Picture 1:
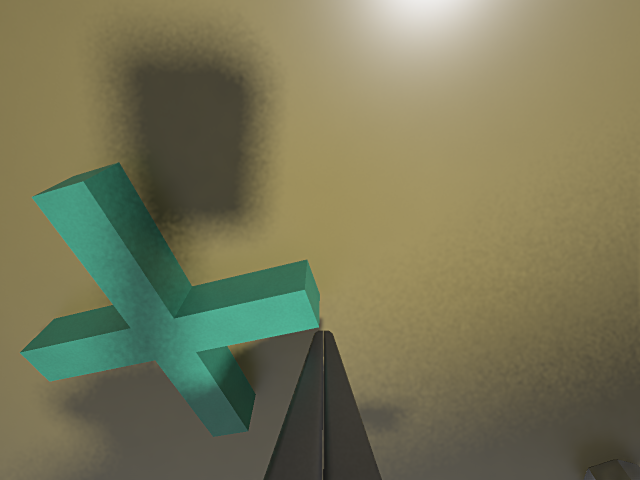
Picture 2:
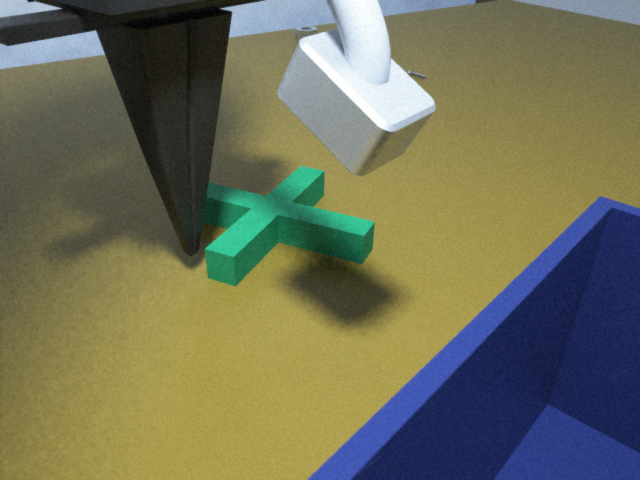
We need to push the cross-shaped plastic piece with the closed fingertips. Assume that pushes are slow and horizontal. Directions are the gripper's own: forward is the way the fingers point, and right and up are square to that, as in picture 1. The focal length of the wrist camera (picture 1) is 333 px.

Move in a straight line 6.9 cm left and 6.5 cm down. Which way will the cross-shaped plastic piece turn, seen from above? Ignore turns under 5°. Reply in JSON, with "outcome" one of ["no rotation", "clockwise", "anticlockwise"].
{"outcome": "clockwise"}

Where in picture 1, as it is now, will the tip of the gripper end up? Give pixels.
[174, 435]
